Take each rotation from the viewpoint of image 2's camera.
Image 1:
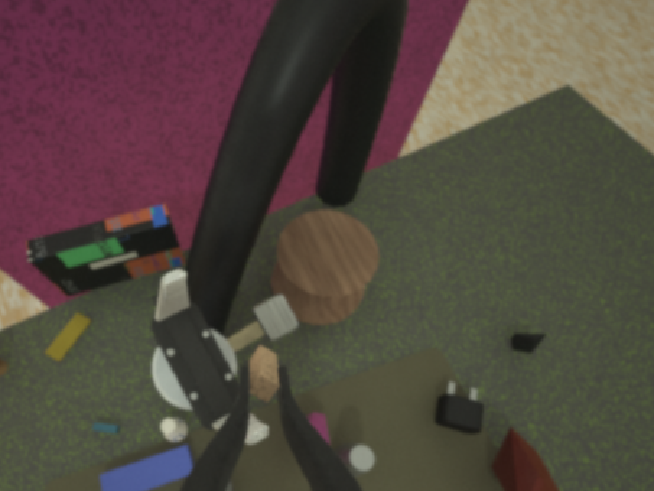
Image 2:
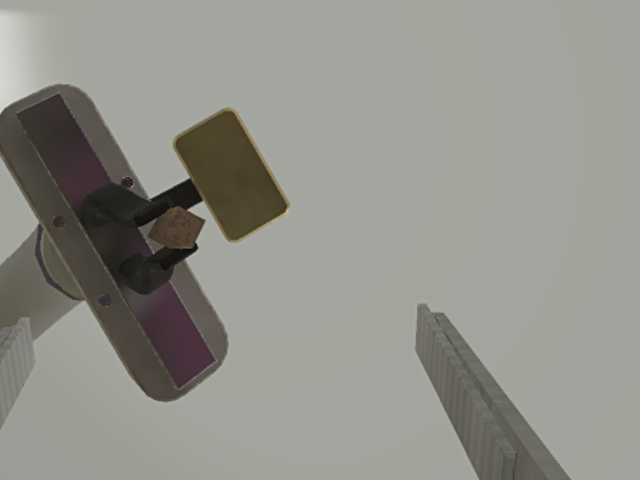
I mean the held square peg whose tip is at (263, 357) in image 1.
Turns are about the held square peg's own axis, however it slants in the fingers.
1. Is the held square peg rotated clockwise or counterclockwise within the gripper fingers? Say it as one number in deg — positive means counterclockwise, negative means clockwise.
+32
